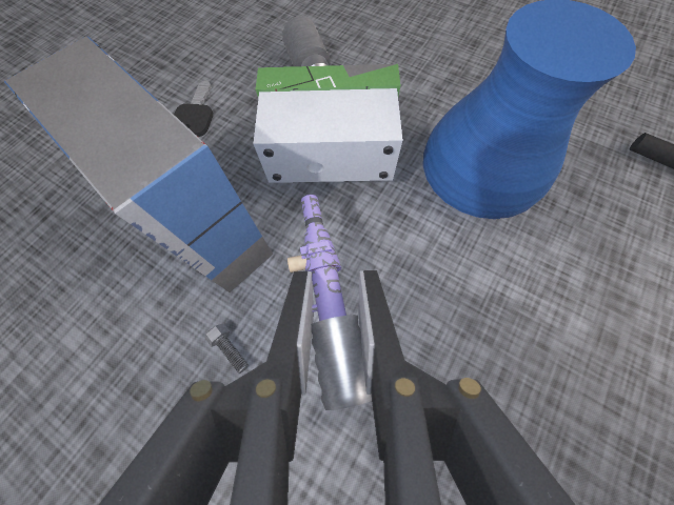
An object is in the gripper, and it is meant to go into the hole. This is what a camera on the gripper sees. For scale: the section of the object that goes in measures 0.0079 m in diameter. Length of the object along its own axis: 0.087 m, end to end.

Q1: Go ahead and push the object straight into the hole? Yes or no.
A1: No. Swing the object's rear end 11° left, pivoting on its tip. Shift the object 2 mm right and 1 mm farther from the camera. Then slide it straight in.
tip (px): (309, 199)
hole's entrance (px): (315, 167)
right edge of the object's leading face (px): (317, 198)
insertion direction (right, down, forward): [-0.01, -0.93, 0.37]
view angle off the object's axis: 59°

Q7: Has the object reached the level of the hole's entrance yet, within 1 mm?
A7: no
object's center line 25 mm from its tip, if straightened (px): (307, 249)
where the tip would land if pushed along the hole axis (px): (310, 166)
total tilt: 11°
